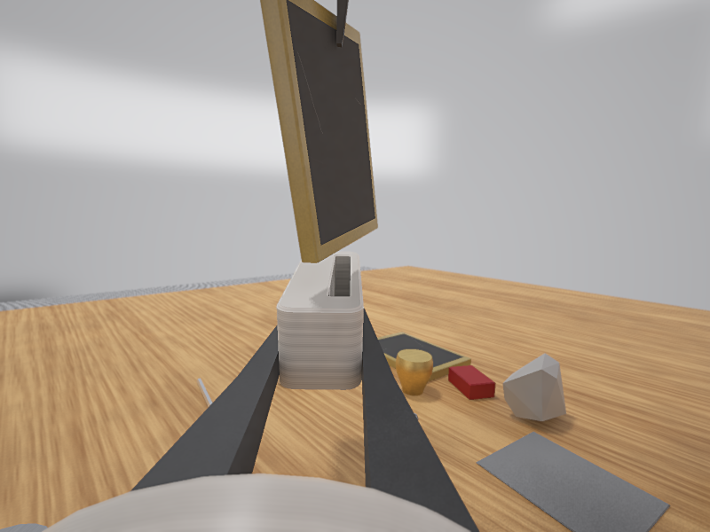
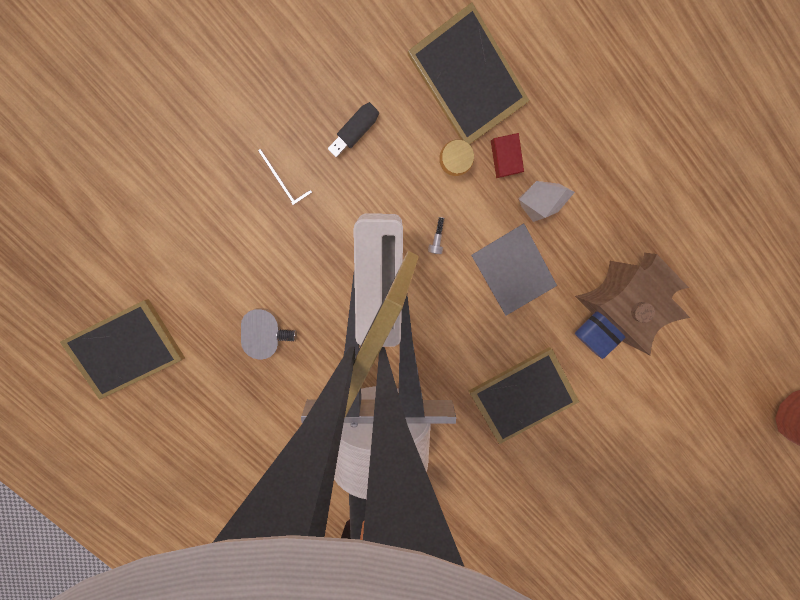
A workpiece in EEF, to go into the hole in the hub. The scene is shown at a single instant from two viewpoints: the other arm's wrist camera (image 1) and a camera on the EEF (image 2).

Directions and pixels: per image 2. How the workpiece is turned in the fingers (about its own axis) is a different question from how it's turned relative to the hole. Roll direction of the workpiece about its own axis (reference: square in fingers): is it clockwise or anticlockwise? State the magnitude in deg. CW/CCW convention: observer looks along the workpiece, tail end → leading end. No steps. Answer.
25° clockwise
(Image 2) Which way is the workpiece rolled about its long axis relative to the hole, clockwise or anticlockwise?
clockwise
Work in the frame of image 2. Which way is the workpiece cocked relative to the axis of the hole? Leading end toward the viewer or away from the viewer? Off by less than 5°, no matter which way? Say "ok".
ok
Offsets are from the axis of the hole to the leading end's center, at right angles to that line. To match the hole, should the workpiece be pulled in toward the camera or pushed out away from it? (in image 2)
Pulled in
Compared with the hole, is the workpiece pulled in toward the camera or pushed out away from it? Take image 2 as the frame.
Pushed out
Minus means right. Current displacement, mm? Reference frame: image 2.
-1.8 mm
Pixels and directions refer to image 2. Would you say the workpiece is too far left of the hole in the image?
No
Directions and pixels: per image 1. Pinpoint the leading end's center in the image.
(346, 242)
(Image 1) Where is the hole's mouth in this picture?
(341, 271)
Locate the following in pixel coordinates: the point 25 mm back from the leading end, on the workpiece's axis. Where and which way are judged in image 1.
(338, 176)
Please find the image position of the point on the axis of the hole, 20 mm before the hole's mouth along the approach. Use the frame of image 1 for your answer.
(342, 222)
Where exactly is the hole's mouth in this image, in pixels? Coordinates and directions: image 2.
(388, 284)
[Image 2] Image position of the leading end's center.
(391, 297)
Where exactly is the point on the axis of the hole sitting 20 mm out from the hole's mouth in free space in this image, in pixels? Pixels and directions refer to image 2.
(387, 295)
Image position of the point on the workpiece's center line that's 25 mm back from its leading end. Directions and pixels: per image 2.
(384, 314)
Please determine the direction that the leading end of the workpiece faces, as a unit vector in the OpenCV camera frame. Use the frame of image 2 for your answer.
[0.11, -0.33, 0.94]
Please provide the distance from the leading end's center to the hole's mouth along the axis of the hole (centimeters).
1.26
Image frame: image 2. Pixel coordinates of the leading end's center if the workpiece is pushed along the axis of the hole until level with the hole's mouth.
(391, 290)
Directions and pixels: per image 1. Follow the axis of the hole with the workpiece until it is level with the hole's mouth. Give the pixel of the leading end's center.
(345, 274)
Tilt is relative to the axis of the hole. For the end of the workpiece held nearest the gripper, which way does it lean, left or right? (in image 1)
left
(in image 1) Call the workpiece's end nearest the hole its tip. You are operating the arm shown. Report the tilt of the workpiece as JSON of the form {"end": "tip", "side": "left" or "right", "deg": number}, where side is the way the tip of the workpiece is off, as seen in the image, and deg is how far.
{"end": "tip", "side": "right", "deg": 8}
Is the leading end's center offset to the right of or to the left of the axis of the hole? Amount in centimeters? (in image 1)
0.17 cm right
